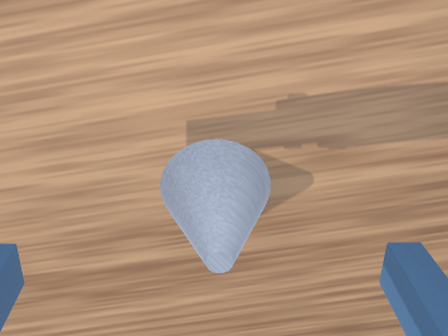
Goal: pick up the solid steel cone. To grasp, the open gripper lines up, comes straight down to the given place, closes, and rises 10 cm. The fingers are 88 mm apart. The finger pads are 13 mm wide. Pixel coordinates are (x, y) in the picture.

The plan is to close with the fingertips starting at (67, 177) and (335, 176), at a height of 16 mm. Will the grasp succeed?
No
